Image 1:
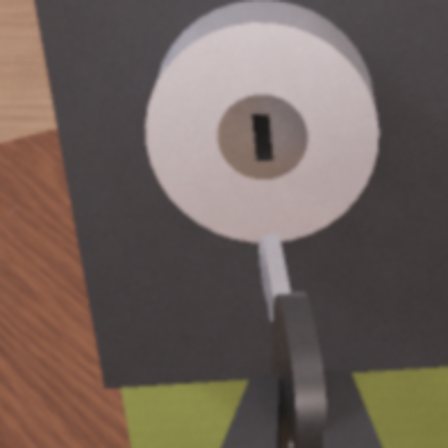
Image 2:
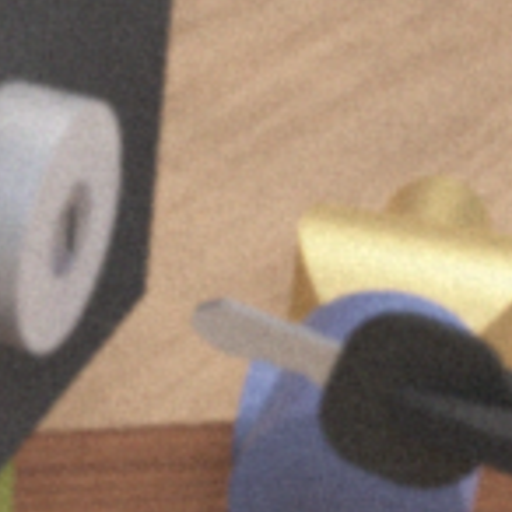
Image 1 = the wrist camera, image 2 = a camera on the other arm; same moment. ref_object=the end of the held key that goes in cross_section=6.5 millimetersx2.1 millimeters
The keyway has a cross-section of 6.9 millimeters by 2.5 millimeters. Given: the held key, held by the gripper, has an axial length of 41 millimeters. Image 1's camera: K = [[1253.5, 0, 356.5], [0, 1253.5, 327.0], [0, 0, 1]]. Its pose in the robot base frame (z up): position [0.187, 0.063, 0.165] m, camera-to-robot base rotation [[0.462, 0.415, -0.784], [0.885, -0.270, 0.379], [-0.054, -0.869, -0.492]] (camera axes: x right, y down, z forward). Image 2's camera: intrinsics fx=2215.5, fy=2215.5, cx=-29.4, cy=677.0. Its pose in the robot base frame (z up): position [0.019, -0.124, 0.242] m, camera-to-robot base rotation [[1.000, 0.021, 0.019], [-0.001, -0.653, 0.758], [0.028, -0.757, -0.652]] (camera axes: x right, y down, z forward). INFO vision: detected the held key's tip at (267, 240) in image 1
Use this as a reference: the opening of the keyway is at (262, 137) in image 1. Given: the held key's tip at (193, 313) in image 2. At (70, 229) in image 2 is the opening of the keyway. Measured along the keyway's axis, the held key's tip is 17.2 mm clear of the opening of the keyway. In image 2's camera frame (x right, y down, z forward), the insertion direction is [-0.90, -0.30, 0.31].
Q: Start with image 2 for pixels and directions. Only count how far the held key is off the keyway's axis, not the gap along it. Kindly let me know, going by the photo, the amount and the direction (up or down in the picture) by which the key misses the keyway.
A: Down, 6.2 mm

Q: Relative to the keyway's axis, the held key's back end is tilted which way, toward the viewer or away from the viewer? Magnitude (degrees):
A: Away, 13°

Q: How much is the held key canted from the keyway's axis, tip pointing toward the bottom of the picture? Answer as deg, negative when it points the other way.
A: -7

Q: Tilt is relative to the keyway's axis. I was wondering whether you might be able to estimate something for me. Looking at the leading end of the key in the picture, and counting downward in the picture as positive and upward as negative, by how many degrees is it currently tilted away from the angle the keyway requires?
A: -7°

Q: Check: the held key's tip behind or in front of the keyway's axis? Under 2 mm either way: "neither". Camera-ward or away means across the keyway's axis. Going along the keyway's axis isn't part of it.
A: Behind

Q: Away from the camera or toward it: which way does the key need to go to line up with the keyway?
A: toward

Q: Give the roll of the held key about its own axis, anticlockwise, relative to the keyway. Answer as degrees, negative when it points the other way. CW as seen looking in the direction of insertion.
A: -6

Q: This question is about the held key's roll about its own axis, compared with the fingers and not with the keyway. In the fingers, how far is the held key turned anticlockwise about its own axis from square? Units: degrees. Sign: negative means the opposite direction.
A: -6

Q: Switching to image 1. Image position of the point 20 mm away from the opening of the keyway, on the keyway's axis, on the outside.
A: (257, 195)

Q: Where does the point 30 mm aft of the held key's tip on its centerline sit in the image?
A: (297, 404)

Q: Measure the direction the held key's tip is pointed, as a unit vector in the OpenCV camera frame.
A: [-0.17, -0.66, 0.74]

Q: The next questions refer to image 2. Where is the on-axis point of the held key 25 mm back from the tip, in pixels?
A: (379, 388)

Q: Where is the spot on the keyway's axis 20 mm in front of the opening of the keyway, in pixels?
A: (219, 268)

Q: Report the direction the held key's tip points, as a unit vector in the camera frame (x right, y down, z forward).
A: [-0.92, -0.38, 0.08]

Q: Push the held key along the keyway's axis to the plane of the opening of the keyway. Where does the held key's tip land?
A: (68, 280)

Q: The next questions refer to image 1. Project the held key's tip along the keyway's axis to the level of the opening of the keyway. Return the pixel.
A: (270, 188)

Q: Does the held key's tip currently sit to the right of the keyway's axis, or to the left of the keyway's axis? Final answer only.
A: Right

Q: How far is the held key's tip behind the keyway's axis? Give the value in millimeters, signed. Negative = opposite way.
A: 7.4

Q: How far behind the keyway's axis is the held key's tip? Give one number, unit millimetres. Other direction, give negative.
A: 7.4
